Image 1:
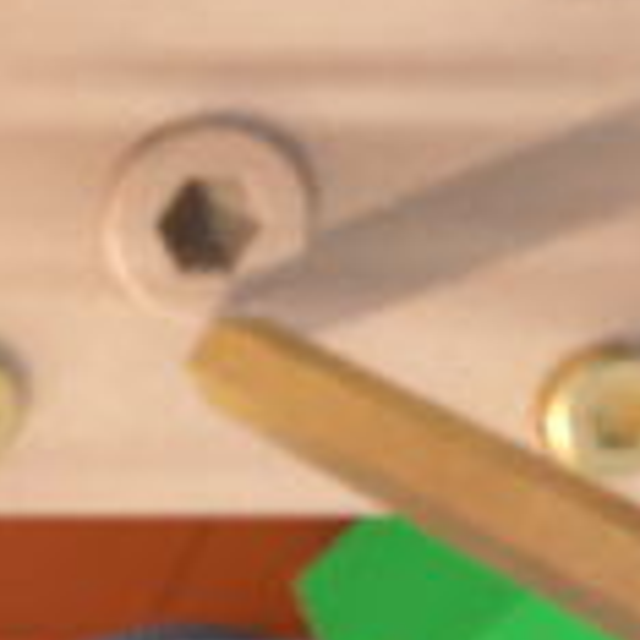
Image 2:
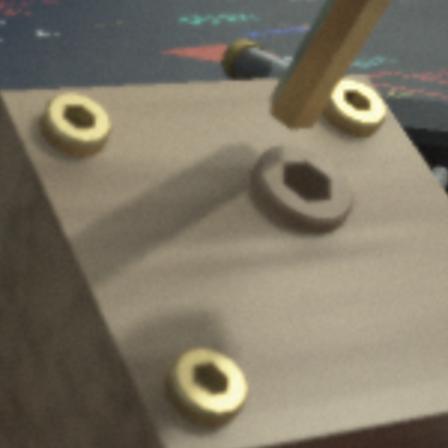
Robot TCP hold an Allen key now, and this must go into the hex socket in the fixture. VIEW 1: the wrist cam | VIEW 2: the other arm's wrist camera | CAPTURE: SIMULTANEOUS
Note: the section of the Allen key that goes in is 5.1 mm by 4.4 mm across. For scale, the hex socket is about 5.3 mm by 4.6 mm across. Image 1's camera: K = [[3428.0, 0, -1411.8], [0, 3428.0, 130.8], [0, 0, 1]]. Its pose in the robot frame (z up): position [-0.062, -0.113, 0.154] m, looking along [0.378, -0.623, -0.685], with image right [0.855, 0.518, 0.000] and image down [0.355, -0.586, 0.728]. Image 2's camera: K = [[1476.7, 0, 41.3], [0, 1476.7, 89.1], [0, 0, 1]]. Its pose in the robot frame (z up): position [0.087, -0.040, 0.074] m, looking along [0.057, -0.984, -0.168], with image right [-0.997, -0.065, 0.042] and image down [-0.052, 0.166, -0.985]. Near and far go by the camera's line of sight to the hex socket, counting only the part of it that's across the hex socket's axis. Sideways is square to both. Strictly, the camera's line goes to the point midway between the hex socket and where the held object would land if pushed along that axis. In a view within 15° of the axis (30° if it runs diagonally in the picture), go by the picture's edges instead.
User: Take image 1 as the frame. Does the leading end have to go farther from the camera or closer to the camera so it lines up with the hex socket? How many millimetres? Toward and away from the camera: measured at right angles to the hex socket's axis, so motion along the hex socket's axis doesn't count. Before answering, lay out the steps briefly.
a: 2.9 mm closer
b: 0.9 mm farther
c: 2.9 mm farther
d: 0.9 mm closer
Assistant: Image 1: leading end at (233, 360), hex socket at (212, 225)
Image 2: leading end at (289, 114), hex socket at (307, 181)
Let g be the gap along the axis, d the offset away from image 1's camera, and s the offset downward in image 1
s ≈ 5.3 mm
In image 1 it looks 3.7 mm out along the axis: 0.47 g + 0.88 d - 0.03 s = 3.7
In image 2 it looks 4.5 mm out along the axis: 0.78 g - 0.26 d + 0.57 s = 4.5
Solving: g = 2.9 mm, d = 2.9 mm
Final answer: a
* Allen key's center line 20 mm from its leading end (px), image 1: (456, 479)
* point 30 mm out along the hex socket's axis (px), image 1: (562, 386)
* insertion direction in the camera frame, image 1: [0.00, -0.19, 0.98]
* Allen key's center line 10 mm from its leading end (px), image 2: (334, 39)
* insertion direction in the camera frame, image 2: [-0.30, 0.70, 0.65]
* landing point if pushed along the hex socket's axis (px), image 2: (277, 134)
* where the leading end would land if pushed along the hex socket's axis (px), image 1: (205, 345)

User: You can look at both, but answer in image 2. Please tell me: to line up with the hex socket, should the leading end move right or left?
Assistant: right

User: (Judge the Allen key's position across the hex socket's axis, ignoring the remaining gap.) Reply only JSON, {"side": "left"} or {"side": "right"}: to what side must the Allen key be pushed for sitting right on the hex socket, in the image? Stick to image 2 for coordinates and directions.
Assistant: {"side": "right"}
